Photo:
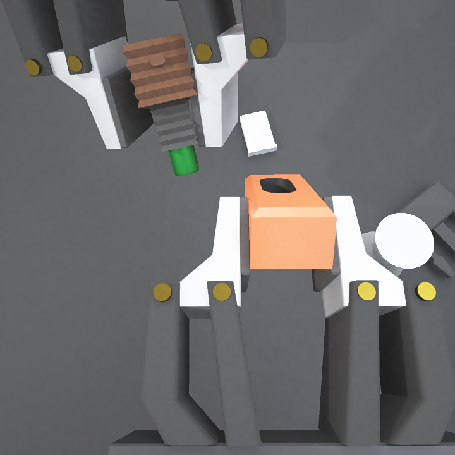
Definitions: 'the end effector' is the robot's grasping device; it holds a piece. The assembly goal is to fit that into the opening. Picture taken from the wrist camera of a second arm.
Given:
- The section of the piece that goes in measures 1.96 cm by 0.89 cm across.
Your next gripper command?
Tilt the piece's tail end 12 degrees to the right, pivoting on its tip. Twist it 7 degrees clockwise, as seen from its tail end. Move the piece 30.1 mm to the right and 18.4 mm toward the viewer. Then guide it straight in.
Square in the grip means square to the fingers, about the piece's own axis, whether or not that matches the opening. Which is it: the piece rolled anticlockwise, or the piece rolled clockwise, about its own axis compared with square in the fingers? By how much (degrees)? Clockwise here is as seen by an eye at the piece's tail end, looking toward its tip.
anticlockwise, 22 degrees
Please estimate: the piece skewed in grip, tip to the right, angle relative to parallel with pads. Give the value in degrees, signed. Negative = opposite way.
9
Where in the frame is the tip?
(187, 170)
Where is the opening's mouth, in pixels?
(277, 184)
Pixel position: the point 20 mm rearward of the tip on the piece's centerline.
(172, 113)
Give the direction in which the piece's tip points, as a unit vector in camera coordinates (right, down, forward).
[0.21, 0.93, 0.31]
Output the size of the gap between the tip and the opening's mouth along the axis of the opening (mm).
1.2 mm
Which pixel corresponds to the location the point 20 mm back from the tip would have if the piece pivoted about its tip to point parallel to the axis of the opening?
(184, 112)
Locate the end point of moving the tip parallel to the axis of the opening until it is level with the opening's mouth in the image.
(187, 173)
